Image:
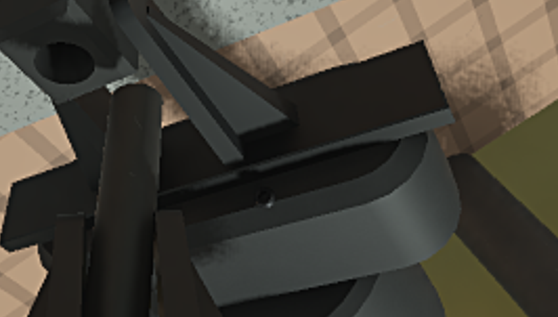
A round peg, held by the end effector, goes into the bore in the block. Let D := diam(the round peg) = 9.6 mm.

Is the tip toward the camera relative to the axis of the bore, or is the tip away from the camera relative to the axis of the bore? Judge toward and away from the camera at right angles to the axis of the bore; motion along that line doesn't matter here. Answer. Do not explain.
toward
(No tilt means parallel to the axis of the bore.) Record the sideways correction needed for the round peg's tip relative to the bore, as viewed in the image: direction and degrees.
Left, 2.6°
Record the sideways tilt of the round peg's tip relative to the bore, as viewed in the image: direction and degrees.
Right, 2.6°
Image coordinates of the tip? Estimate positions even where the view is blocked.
[137, 95]
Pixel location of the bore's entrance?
[64, 64]
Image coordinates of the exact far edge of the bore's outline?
[63, 84]
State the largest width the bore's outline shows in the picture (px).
61 px
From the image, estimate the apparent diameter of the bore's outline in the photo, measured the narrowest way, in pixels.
42 px
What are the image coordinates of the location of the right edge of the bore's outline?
[94, 66]
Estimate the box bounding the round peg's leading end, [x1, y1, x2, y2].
[118, 82, 156, 107]
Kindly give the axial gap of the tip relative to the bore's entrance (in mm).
8.3 mm
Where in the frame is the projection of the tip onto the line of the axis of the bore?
[59, 96]
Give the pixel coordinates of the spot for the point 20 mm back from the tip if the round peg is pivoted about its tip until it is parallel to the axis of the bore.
[134, 187]
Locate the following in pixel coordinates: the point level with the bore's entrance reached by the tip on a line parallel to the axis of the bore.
[138, 62]
